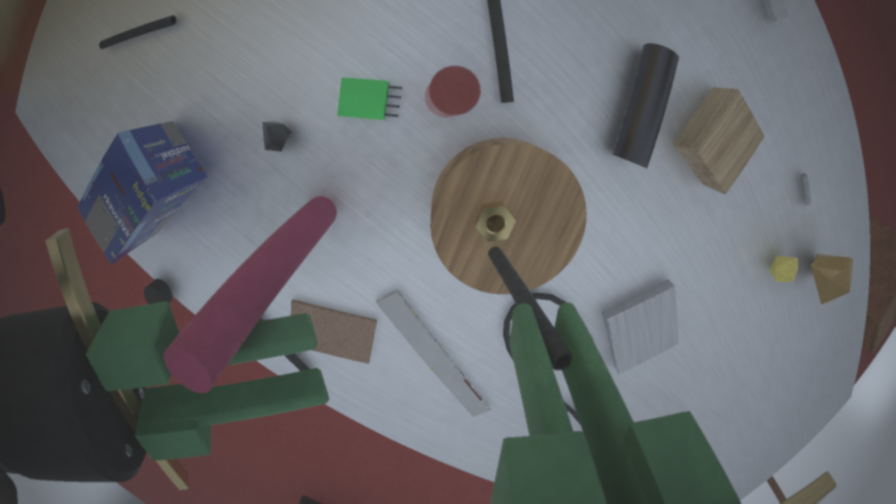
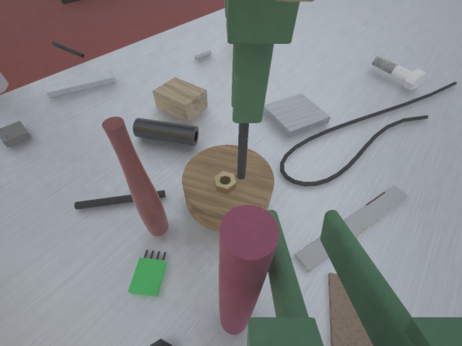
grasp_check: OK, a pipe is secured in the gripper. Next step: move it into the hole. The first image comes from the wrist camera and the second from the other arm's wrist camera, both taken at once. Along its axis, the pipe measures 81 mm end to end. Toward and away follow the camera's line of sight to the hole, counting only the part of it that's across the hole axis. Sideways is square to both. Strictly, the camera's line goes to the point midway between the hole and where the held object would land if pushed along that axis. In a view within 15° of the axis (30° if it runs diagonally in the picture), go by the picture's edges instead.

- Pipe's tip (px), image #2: [241, 176]
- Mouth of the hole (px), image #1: [495, 224]
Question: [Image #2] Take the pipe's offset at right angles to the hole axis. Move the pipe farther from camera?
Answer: No
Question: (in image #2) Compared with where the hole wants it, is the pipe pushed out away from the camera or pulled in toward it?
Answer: Pushed out
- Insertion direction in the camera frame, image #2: [-0.02, 0.64, 0.77]
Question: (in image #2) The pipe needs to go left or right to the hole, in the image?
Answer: Left
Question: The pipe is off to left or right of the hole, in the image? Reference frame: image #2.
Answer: Right
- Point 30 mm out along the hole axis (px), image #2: [225, 155]
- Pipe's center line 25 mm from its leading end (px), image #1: [510, 276]
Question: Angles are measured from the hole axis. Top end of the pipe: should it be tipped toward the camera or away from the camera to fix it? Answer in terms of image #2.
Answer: toward
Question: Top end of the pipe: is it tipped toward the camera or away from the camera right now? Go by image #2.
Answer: away
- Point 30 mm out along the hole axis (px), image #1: [507, 249]
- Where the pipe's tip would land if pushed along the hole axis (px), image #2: [240, 179]
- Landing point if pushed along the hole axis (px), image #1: [493, 249]
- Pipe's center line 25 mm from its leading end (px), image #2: [242, 153]
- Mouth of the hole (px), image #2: [225, 179]
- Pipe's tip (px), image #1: [495, 253]
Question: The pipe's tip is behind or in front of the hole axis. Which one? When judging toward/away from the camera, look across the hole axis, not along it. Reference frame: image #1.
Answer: Behind
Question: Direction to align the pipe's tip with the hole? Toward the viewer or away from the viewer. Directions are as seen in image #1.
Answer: Toward
